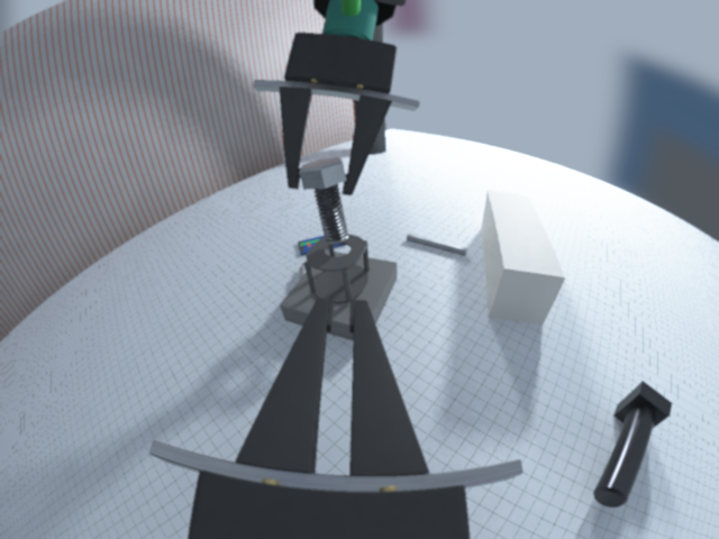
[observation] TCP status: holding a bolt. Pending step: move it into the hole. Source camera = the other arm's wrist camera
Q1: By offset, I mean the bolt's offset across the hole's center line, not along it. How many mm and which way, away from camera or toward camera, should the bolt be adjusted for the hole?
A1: 3.9 mm toward the camera.

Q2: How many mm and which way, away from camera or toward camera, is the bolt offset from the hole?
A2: 3.9 mm away from the camera.

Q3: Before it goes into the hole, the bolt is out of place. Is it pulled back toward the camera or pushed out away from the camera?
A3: Pushed out

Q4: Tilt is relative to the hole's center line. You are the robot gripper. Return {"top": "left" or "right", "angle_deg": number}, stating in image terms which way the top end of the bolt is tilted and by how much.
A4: {"top": "left", "angle_deg": 4}

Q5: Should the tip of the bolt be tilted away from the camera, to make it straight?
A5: Yes

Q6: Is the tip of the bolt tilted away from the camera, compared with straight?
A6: No
